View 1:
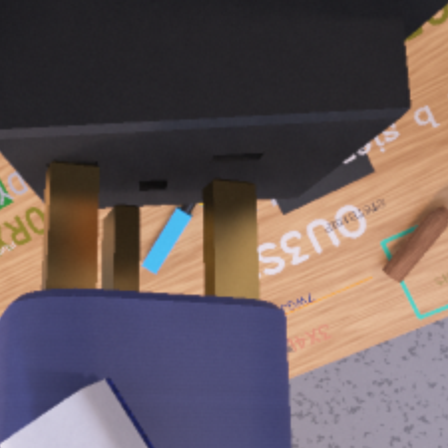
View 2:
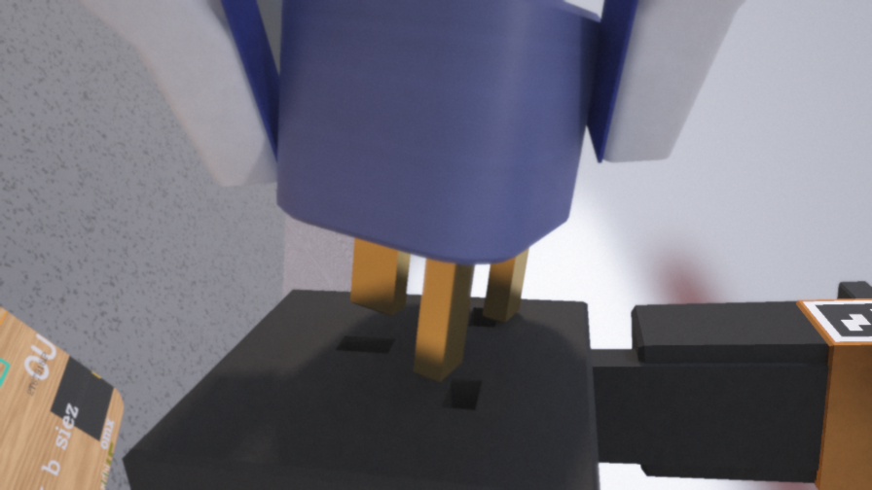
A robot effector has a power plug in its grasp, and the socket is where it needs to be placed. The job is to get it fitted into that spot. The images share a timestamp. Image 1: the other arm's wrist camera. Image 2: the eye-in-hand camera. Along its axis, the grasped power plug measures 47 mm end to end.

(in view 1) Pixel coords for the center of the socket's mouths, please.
(153, 176)
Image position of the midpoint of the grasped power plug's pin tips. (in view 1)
(133, 196)
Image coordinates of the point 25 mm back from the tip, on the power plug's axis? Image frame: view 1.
(132, 368)
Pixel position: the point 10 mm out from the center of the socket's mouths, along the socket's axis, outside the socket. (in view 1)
(157, 243)
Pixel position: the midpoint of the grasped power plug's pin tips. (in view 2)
(417, 320)
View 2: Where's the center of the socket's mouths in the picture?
(412, 347)
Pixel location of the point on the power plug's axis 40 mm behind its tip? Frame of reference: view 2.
(446, 52)
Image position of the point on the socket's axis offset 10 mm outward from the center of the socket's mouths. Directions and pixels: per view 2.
(408, 287)
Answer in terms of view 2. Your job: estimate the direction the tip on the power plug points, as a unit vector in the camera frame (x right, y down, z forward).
[-0.11, 0.94, 0.31]
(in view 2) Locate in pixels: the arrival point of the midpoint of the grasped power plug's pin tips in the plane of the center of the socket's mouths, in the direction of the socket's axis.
(418, 337)
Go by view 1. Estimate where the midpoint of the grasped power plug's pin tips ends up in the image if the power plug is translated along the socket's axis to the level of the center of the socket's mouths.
(132, 177)
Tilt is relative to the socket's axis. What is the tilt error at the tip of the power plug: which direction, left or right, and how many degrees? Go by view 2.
Left, 9°
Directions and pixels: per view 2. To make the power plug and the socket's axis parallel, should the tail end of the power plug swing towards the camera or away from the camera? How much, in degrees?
Towards, 1°
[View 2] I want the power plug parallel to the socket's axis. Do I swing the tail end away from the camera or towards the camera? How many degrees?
Towards, 1°
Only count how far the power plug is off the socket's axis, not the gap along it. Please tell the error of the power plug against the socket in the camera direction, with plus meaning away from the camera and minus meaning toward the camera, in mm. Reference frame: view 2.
+3 mm
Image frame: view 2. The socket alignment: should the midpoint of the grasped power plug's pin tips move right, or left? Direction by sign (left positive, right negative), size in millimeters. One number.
1
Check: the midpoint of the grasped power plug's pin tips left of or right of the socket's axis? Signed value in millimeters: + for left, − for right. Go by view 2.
-1
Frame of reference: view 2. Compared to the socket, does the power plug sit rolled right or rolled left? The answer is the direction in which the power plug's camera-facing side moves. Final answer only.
Left
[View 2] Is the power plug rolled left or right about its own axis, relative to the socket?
Left
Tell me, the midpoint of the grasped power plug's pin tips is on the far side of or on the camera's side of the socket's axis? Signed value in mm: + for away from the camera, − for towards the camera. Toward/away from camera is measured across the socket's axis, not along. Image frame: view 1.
0
